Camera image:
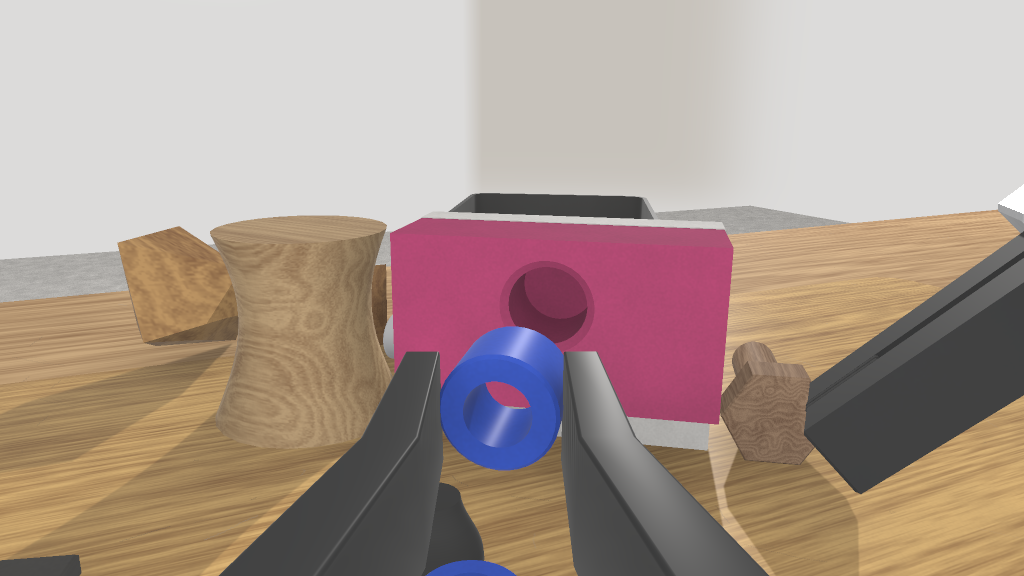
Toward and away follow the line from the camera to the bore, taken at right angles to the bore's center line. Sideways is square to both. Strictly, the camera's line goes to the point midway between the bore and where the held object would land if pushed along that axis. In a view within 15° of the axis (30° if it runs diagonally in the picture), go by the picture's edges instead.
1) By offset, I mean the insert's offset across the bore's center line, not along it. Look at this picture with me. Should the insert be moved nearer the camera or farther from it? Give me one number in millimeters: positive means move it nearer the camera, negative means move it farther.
-3 mm
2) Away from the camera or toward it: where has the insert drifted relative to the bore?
Toward it
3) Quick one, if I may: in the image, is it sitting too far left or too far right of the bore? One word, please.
right
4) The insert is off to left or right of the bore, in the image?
Right
